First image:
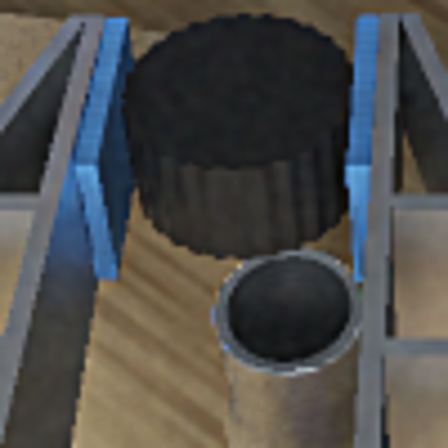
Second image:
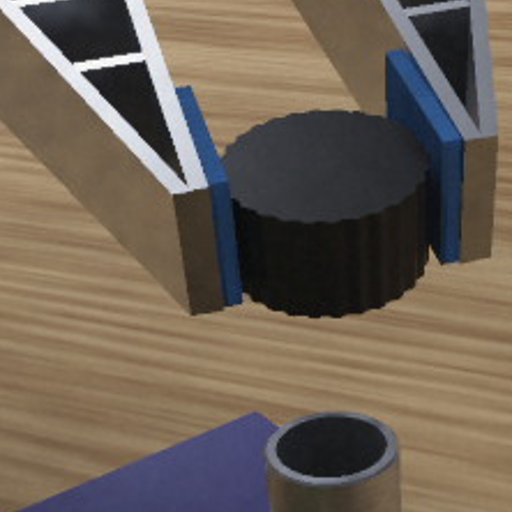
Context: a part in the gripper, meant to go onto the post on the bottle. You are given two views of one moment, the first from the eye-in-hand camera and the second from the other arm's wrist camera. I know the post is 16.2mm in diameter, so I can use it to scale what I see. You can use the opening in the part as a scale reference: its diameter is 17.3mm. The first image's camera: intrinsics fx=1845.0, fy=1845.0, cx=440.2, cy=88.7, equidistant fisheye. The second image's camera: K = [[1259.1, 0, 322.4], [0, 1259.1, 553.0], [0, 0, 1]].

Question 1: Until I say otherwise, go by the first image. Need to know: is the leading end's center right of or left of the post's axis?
left

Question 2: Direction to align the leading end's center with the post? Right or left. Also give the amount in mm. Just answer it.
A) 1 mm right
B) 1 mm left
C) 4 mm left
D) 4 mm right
A

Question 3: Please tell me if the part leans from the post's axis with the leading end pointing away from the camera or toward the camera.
toward

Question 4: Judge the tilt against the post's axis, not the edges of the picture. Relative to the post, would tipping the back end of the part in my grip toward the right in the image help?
No

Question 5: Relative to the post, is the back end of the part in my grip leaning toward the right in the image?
Yes
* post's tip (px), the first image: (288, 308)
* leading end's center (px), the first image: (249, 178)
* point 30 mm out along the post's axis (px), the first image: (252, 132)
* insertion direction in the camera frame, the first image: [0.04, 0.63, 0.77]
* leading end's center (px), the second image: (328, 257)
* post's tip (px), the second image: (331, 445)
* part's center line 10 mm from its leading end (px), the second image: (324, 174)
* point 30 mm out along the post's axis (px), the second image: (315, 205)
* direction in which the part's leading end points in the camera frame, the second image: [0.05, 0.67, 0.74]
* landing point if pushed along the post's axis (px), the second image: (339, 441)
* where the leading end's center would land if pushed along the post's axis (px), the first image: (277, 312)
